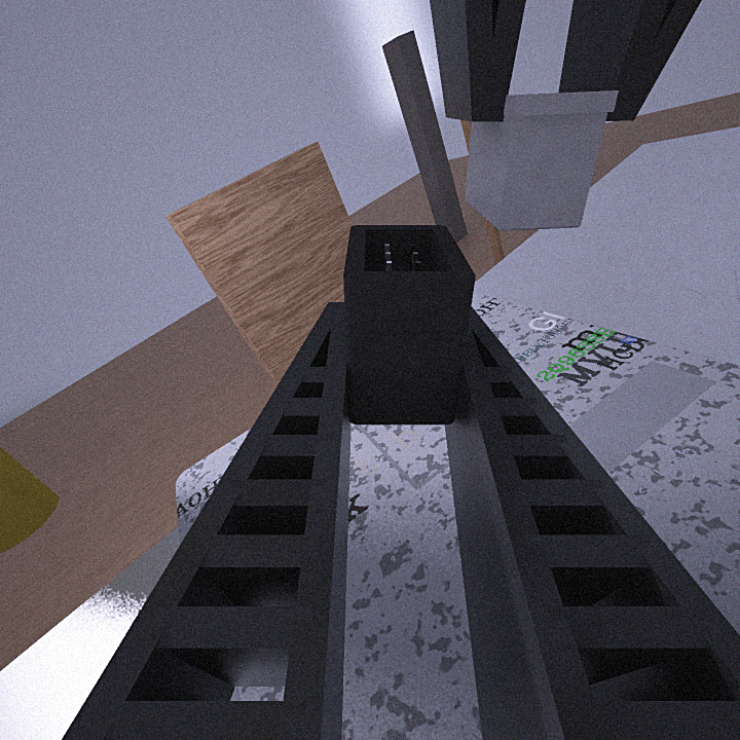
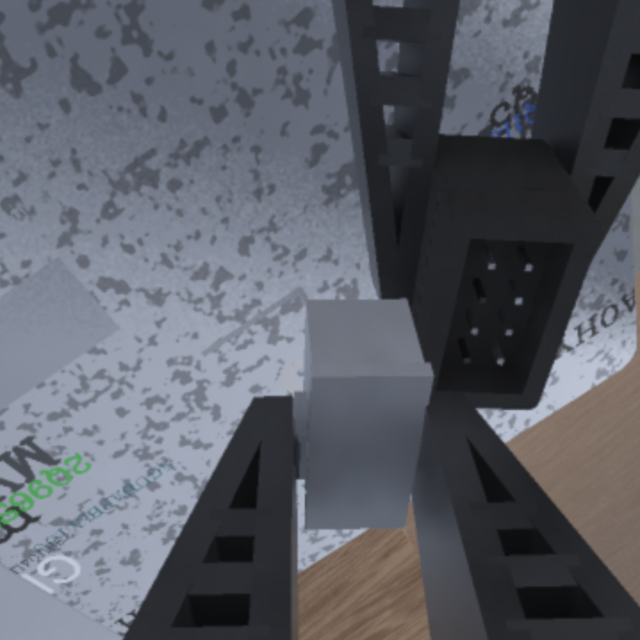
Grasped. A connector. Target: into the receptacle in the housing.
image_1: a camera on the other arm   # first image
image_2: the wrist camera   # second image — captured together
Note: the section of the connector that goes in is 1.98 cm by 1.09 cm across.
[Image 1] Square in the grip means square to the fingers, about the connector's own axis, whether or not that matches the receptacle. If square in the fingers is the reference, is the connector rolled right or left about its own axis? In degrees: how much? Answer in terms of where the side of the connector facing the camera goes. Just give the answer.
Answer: left, 3 degrees
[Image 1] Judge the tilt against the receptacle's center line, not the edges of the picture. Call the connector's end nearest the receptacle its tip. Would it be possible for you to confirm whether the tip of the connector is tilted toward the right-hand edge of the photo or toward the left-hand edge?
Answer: It is tilted toward the right-hand edge.
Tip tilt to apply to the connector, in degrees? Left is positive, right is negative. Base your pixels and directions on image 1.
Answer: +2°
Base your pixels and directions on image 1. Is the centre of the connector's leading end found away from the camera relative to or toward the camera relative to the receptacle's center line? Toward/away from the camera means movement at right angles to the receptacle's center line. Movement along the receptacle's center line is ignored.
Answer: away
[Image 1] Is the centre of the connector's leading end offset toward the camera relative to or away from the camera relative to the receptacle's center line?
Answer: away
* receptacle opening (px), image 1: [403, 247]
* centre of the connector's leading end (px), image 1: [514, 213]
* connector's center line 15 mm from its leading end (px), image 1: [532, 94]
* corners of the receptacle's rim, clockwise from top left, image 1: [365, 229], [432, 229], [453, 271], [363, 271]
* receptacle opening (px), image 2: [498, 323]
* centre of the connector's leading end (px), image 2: [349, 373]
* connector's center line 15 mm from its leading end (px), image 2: [362, 460]
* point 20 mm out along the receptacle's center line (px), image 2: [539, 435]
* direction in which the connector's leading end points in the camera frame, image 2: [-0.04, -0.73, 0.69]
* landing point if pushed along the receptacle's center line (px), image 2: [348, 355]
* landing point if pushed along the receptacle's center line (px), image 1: [510, 237]
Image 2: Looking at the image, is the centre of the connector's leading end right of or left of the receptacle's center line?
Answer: left
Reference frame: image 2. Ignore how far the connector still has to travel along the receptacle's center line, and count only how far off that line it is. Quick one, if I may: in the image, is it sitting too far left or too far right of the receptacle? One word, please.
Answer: left
